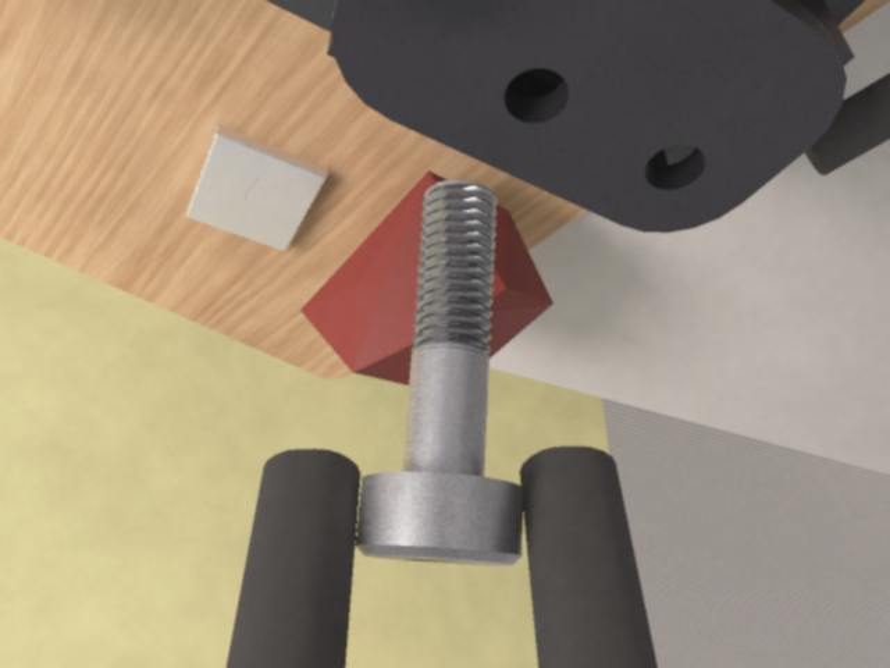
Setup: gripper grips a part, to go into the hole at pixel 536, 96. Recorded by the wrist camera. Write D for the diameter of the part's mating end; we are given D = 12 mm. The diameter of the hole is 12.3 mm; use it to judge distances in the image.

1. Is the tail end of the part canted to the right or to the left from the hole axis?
Left
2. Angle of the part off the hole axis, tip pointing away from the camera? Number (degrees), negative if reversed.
-17
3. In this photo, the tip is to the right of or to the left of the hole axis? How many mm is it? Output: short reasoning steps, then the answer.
Tip at (460, 197), hole at (536, 96)
Gap along the axis ≈ 30.2 mm
Pushed straight in, it lands at (460, 83)
Its miss has a component of 75.5 px to the left
Scale that way ≈ 5.37 px/mm
Offset = 75.5 / 5.37 = 14.1 mm
Answer: Left, 14.1 mm
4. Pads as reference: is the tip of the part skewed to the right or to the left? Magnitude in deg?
Right, 4 deg
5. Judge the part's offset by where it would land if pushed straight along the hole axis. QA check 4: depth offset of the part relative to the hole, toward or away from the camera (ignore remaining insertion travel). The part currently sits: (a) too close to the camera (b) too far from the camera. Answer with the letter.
a
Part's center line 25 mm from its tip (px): (451, 344)
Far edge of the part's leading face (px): (464, 214)
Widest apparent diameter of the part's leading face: 71 px
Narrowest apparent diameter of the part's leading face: 36 px
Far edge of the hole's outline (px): (536, 123)
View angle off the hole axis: 36 deg
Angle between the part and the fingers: 25 deg
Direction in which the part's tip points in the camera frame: [0.06, -0.94, 0.32]
